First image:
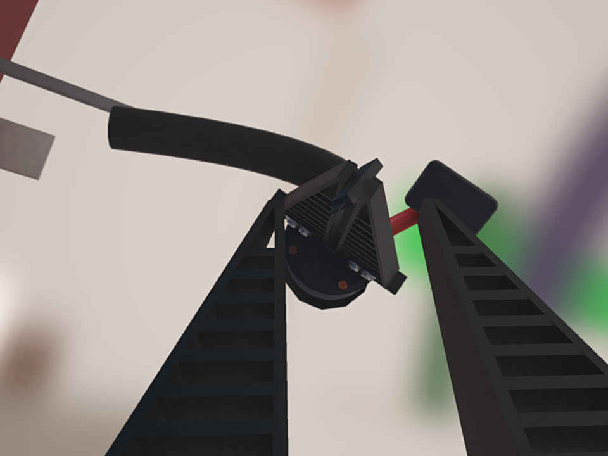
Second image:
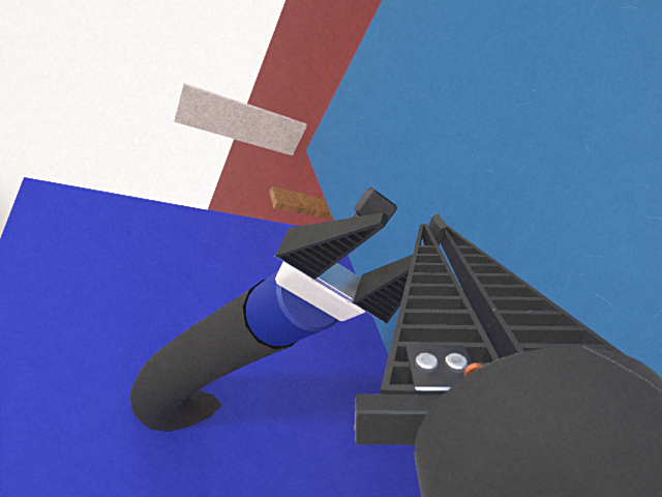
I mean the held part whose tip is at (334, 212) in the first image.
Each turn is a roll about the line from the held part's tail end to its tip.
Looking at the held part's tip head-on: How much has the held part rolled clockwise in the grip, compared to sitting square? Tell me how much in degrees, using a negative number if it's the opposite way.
25
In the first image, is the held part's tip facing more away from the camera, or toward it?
Toward
